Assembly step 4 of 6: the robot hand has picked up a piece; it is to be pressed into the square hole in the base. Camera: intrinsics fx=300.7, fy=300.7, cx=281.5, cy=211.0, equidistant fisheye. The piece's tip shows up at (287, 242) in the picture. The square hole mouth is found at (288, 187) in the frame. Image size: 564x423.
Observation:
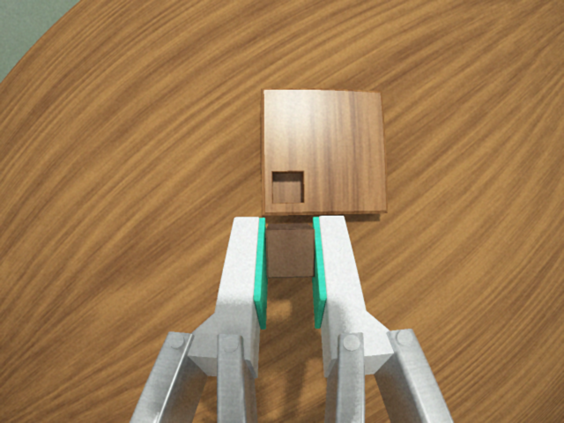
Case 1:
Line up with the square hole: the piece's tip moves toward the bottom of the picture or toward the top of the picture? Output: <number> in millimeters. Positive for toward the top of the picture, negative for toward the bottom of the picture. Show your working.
Tip at (287, 242), square hole at (288, 187)
Gap along the axis ≈ 32.0 mm
Pushed straight in, it lands at (285, 234)
Its miss has a component of 47.6 px toward the bottom of the picture
Scale that way ≈ 1.85 px/mm
Offset = 47.6 / 1.85 = 25.7 mm
Answer: 25.7
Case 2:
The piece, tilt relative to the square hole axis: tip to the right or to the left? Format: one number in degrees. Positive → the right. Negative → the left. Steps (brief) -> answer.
Tip at (287, 242)
20 mm back along its center line: (289, 250)
If it were straight, that would be at (289, 250)
The difference has a component of 0.0 px to the right
At about 2.69 px/mm, that's 0.0 / 2.69 = 0.0 mm
Its upper end leans asin(0.0 / 20) = 0° that way
Answer: 0
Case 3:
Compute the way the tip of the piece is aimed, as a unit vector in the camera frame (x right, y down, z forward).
[-0.02, -0.03, 1.00]
